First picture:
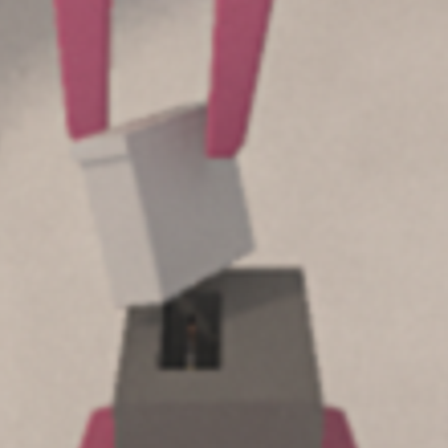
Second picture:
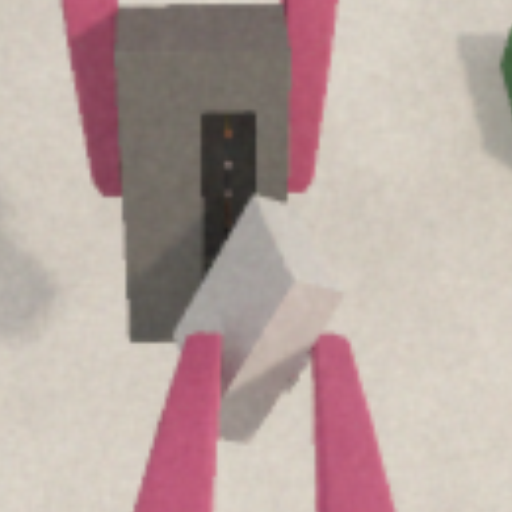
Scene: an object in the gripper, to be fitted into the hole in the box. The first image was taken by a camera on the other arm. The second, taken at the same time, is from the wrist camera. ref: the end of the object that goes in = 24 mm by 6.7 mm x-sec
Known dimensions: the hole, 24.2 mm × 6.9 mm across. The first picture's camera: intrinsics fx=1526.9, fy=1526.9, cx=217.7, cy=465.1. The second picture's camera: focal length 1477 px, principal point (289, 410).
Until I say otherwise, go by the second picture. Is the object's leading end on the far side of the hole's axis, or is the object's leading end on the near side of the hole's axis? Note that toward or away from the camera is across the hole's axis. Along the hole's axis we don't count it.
far side
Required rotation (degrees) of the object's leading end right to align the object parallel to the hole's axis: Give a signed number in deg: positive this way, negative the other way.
12
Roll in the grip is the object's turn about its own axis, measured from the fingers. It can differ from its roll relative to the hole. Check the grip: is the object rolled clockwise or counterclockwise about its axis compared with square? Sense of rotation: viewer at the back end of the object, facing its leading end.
clockwise
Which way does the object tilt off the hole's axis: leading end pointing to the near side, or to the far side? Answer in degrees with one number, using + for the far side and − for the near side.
-10
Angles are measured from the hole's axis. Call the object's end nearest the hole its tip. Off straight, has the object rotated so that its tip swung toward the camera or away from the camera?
Toward the camera
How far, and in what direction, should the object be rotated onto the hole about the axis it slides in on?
26 degrees counterclockwise
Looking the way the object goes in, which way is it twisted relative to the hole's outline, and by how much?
Clockwise, 26°
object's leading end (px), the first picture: (188, 278)
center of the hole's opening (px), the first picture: (191, 328)
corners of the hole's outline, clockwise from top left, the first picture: (163, 291), (221, 291), (222, 370), (156, 370)
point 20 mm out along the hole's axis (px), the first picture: (189, 150)
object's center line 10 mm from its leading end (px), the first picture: (169, 192)
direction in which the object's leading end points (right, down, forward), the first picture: [0.21, 0.93, 0.29]
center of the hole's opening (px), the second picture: (229, 199)
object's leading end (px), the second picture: (233, 272)
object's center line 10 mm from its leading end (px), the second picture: (252, 321)
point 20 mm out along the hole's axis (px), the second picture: (235, 280)
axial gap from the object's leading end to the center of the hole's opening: 2.7 mm
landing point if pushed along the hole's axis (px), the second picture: (232, 261)
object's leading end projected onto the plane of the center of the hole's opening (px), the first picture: (189, 300)
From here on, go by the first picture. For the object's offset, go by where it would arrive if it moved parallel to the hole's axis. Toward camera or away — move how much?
9.1 mm toward the camera.
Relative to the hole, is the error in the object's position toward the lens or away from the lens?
Away from the lens
